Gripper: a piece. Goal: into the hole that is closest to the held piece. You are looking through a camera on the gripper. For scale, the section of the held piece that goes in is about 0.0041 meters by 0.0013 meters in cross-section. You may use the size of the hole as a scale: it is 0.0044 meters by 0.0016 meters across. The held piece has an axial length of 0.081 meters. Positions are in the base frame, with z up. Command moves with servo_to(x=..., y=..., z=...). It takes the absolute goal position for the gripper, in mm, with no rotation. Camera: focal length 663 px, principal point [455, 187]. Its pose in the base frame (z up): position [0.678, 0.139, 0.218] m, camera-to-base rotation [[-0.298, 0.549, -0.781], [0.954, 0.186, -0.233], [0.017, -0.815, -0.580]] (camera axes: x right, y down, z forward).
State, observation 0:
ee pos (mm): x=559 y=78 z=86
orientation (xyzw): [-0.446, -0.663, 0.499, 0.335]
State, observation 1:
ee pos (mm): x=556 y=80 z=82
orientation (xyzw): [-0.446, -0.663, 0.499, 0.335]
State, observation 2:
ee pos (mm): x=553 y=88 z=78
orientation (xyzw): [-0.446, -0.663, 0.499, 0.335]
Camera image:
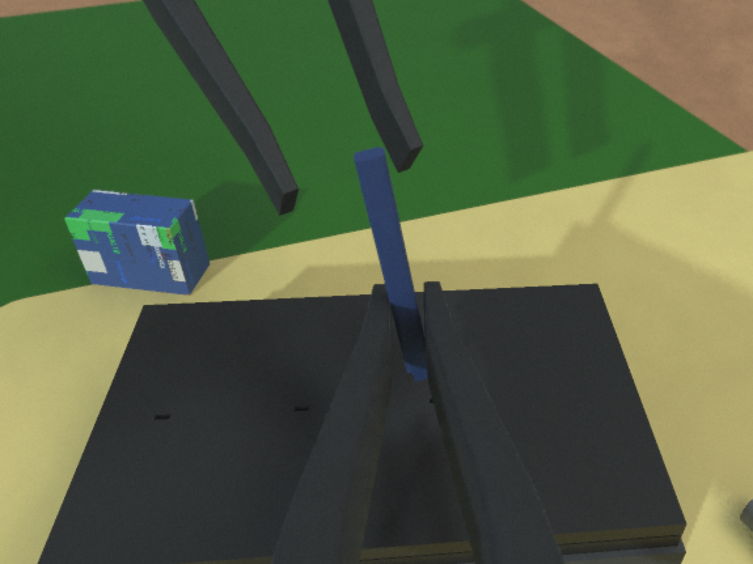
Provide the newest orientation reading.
[-0.446, -0.663, 0.499, 0.335]

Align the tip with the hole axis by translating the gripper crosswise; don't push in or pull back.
servo_to(x=552, y=93, z=78)
